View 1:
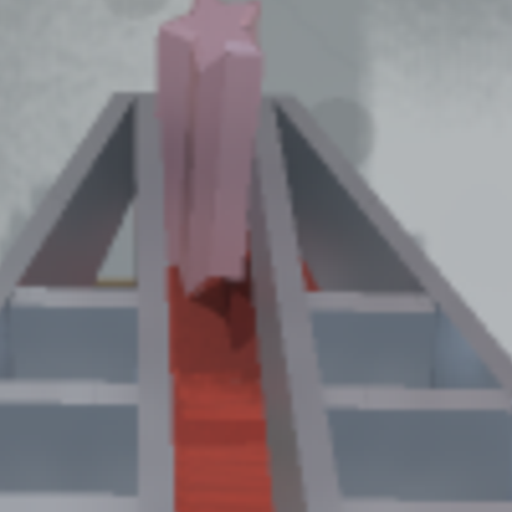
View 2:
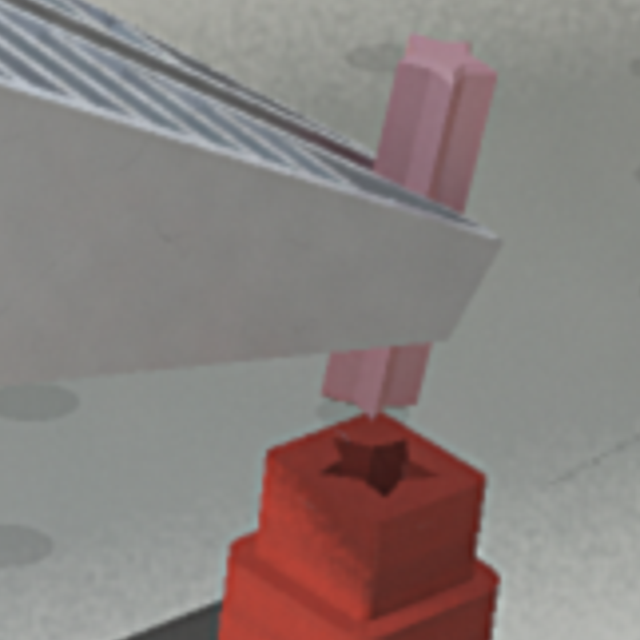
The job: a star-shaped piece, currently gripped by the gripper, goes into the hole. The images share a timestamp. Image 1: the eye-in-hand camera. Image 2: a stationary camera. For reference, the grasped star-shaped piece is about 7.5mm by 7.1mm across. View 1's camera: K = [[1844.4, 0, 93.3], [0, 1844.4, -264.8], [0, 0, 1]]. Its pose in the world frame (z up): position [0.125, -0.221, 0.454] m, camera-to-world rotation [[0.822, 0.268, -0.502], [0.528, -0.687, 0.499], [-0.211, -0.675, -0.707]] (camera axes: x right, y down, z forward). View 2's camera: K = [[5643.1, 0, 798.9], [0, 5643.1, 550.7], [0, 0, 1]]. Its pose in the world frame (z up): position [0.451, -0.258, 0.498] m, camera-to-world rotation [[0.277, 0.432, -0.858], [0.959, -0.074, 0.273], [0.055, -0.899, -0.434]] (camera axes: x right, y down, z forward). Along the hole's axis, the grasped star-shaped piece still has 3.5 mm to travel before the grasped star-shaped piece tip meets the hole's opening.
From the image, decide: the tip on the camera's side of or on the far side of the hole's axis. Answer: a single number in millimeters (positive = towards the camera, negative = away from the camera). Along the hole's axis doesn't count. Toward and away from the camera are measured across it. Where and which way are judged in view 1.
-2.1
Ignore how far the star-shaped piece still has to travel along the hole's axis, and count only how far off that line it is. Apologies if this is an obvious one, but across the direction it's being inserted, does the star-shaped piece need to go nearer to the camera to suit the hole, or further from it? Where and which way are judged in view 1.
nearer
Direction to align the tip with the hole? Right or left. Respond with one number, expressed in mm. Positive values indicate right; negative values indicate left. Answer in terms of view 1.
3.7
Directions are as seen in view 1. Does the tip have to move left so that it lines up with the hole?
no
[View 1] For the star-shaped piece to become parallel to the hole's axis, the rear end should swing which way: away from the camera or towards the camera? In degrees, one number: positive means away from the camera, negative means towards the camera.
-3
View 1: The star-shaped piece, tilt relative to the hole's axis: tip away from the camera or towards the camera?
towards
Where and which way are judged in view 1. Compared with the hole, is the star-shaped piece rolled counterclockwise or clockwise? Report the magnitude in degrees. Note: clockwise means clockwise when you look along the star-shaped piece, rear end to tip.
0 degrees
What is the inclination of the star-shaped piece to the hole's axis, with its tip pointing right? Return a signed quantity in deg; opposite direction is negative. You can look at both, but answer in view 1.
-5
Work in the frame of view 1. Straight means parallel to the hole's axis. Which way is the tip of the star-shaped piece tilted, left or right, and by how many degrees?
Left, 5 degrees
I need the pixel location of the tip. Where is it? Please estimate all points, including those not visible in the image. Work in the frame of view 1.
(200, 255)
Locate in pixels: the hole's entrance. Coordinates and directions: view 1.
(250, 297)
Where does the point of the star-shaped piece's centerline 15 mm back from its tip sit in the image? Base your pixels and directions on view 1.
(207, 147)
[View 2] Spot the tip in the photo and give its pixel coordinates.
(365, 396)
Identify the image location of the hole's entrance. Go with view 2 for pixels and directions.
(376, 464)
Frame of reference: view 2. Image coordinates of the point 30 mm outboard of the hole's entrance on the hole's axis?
(420, 109)
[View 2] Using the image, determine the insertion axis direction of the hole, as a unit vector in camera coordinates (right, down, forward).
[-0.14, 0.85, 0.50]
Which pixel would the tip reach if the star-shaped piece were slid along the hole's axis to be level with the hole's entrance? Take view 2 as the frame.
(360, 436)
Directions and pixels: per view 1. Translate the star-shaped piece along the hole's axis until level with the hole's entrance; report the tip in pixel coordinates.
(202, 276)
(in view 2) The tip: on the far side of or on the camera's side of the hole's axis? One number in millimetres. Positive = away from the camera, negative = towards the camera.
4.0
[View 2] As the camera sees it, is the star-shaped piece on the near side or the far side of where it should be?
the far side
